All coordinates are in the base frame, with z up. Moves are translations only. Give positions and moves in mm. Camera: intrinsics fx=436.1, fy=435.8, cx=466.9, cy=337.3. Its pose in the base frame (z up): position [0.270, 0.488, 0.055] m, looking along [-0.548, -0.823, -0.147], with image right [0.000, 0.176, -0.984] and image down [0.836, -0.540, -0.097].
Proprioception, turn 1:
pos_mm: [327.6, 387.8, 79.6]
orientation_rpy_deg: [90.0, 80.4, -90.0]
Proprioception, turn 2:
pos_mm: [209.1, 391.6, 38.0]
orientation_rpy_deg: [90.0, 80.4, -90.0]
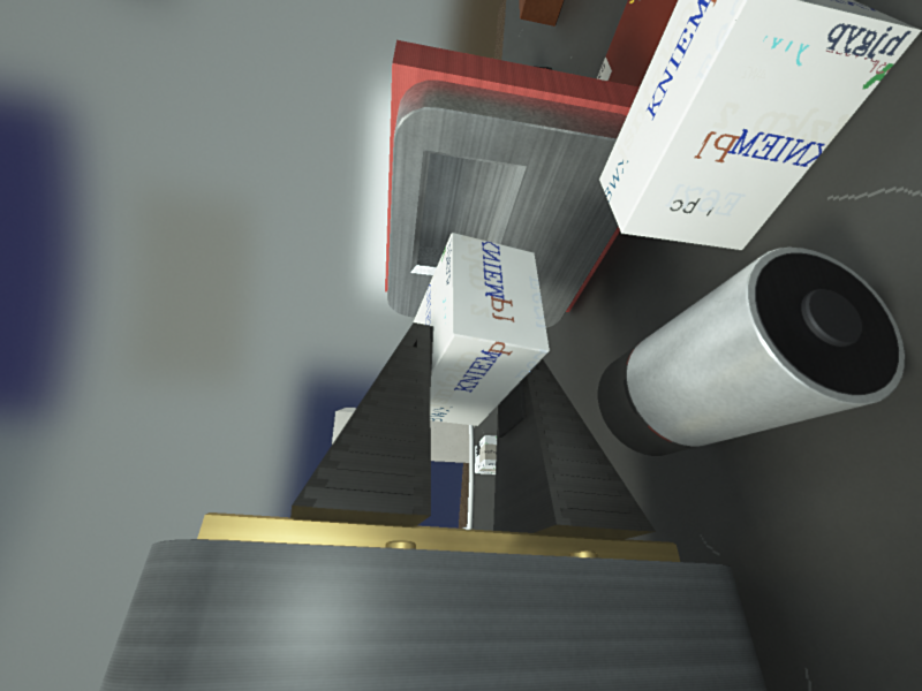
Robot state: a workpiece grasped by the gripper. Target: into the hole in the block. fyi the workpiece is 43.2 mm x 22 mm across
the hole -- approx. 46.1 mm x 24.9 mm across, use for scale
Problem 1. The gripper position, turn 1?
[327.6, 387.8, 79.6]

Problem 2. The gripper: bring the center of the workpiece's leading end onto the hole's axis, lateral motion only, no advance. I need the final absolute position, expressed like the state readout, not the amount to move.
[209.1, 391.3, 39.4]
